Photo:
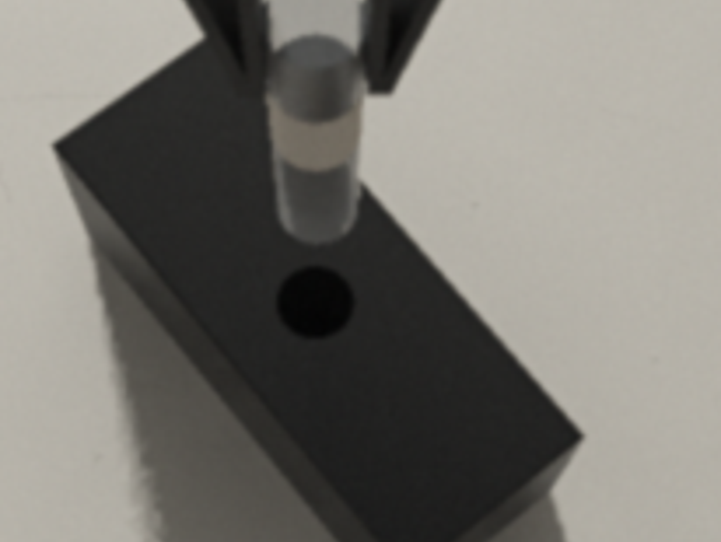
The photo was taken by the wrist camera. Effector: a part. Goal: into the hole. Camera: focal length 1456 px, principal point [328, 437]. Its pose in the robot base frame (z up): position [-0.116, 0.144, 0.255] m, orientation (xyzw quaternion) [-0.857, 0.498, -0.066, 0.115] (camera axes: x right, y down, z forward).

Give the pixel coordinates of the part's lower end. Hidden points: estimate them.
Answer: [317, 209]

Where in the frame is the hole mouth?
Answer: [315, 302]

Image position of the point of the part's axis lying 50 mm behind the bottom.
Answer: [314, 21]

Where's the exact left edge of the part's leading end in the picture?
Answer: [282, 210]

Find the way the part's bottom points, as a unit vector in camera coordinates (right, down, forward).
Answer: [0.00, 0.23, 0.97]

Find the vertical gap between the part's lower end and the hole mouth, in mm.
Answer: 36 mm

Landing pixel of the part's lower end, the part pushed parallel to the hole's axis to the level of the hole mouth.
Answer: [319, 303]

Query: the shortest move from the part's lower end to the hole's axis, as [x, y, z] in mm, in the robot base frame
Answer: [-0.2, 0.7, 0.0]

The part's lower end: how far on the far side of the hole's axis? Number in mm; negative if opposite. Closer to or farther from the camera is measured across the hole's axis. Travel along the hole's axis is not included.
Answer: 0

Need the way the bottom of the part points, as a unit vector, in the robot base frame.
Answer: [0.03, 0.02, -1.00]
